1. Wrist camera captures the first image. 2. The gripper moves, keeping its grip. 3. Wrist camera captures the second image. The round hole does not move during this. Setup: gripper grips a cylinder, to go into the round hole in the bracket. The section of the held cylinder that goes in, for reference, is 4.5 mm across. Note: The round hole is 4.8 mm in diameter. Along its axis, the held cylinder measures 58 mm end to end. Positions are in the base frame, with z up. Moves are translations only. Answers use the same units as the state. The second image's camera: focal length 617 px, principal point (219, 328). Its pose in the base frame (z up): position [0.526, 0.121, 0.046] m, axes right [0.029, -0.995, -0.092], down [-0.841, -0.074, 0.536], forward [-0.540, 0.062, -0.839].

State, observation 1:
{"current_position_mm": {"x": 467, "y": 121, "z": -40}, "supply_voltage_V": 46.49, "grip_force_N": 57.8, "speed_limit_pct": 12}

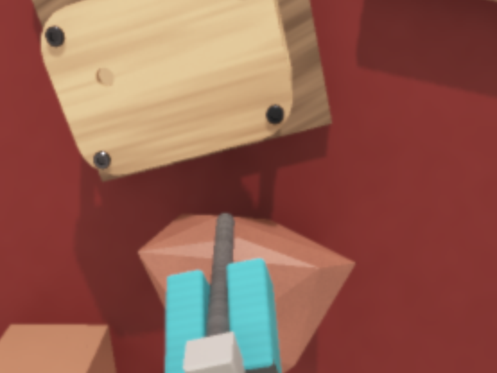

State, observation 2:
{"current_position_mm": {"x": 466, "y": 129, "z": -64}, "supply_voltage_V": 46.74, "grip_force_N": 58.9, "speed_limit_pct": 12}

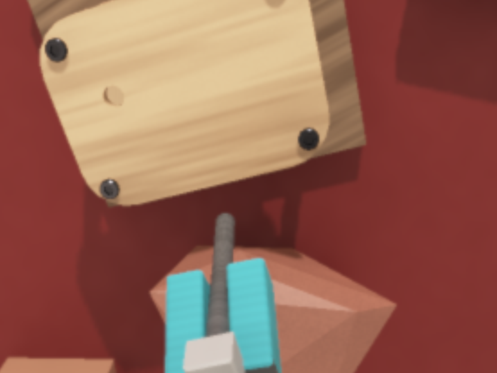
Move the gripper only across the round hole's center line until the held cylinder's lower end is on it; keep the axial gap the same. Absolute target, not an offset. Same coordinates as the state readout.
{"x": 493, "y": 156, "z": -64}
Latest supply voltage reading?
46.74 V
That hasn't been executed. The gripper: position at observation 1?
{"x": 467, "y": 121, "z": -40}
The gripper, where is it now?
{"x": 466, "y": 129, "z": -64}
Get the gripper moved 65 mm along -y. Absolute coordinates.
{"x": 466, "y": 64, "z": -64}
